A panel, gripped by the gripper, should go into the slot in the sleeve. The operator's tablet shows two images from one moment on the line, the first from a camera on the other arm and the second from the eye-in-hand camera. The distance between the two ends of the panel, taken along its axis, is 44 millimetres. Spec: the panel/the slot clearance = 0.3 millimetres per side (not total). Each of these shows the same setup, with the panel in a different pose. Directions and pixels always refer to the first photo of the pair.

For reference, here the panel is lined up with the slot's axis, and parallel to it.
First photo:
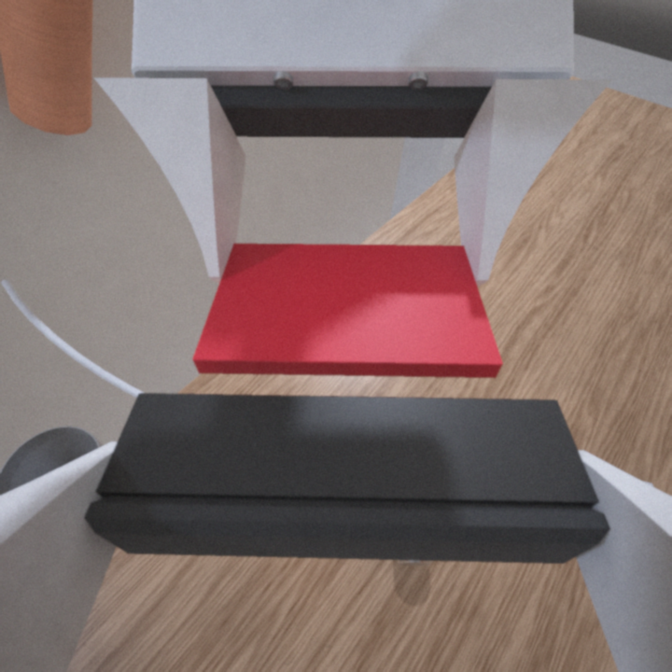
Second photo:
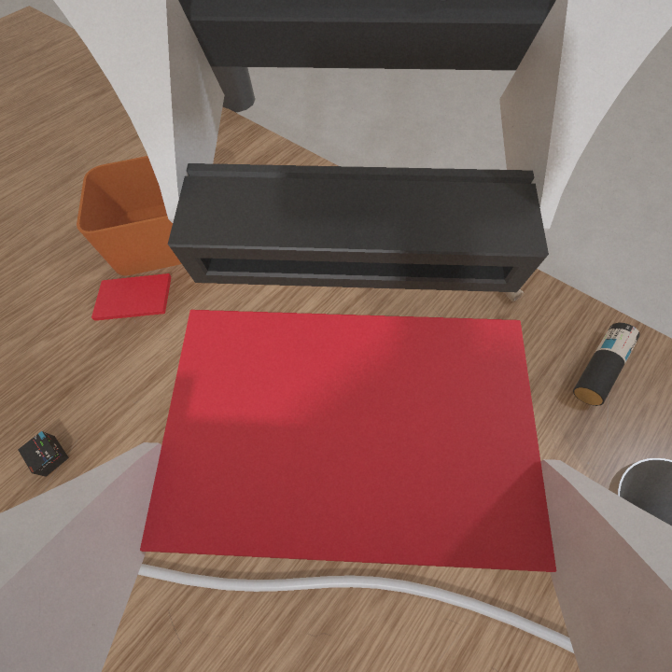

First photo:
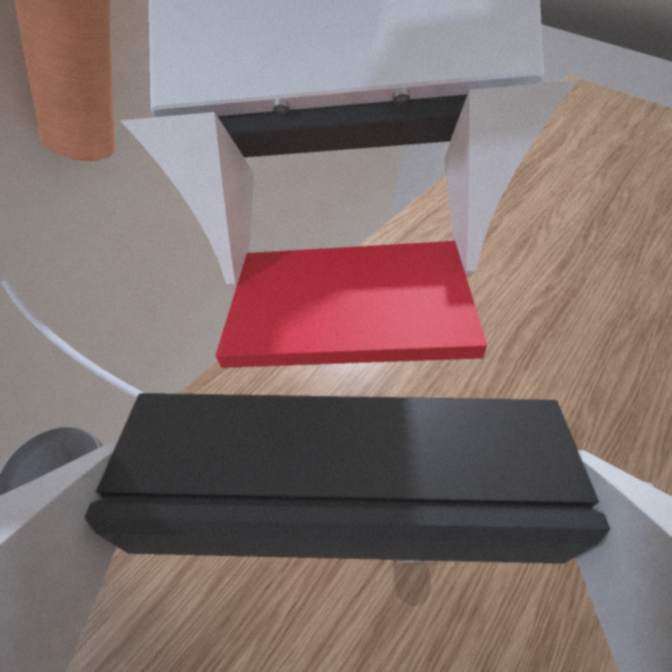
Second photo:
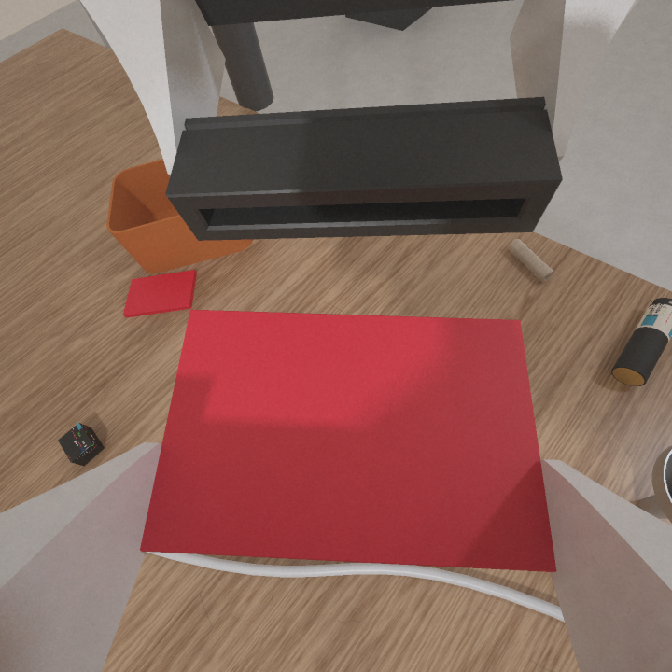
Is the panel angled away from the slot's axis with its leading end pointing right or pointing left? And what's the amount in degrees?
0°
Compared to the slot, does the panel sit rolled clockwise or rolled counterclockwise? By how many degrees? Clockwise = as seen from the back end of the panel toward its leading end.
Clockwise, 5°
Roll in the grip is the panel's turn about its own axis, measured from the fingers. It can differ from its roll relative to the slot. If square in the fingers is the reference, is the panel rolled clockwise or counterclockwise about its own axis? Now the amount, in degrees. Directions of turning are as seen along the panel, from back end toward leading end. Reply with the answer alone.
0°

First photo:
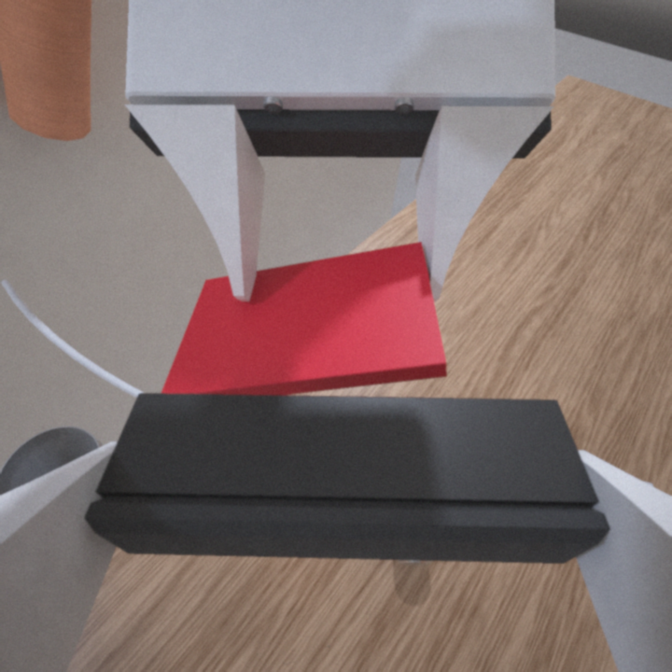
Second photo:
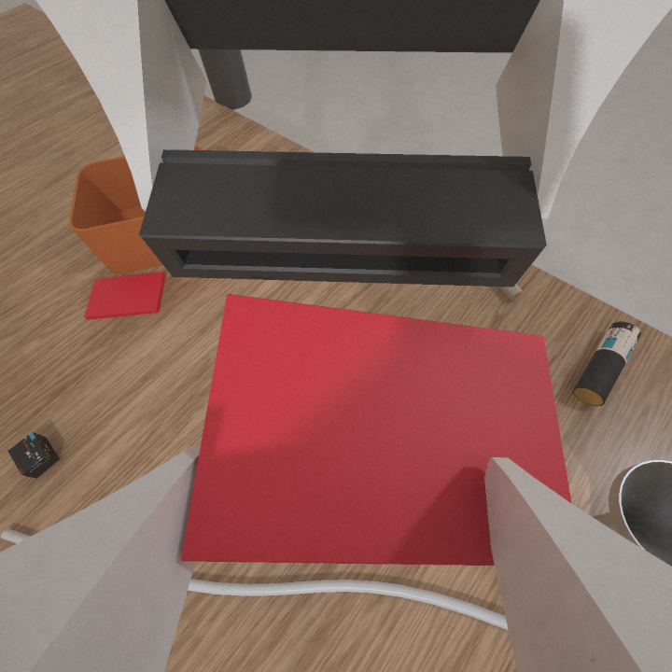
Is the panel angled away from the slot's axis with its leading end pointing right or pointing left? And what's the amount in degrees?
0°
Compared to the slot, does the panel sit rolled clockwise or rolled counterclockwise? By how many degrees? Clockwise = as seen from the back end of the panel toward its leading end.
Clockwise, 13°
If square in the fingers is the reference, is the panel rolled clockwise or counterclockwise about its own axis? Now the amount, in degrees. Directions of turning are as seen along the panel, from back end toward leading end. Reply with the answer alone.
Clockwise, 13°

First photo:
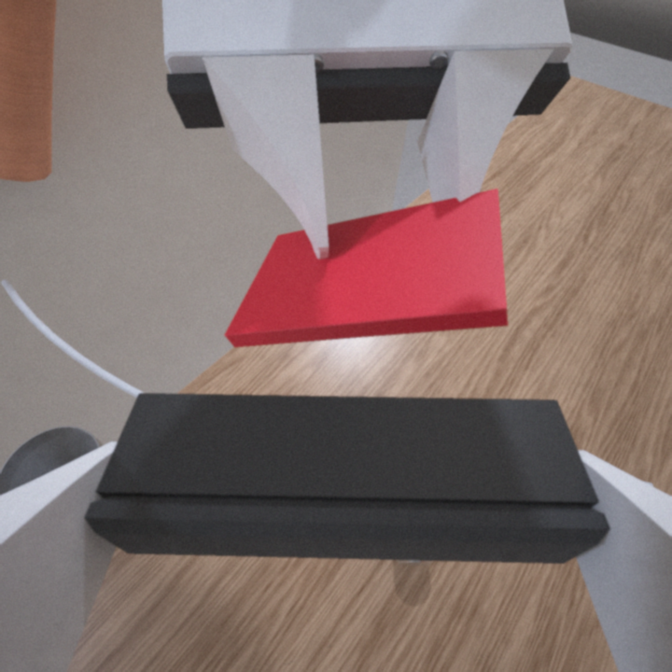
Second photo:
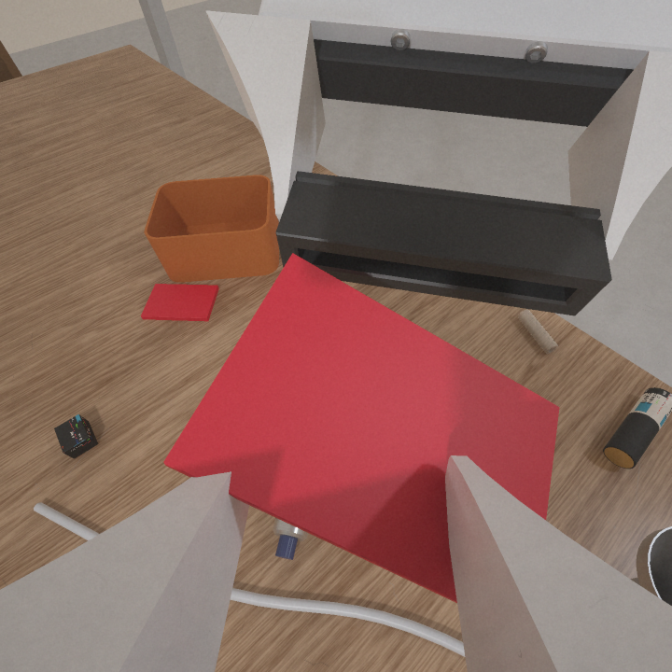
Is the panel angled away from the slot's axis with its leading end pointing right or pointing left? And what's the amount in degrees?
Left, 11°
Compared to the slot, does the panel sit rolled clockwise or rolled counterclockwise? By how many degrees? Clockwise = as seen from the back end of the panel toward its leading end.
Clockwise, 20°
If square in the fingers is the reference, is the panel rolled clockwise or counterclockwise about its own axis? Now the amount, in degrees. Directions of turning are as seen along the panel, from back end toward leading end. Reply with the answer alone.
Clockwise, 22°
